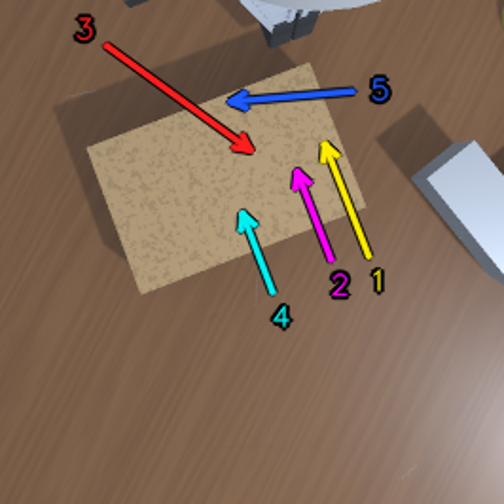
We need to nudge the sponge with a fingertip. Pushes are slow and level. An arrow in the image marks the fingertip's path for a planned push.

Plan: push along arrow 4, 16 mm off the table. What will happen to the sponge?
It slides along with almost no turn.
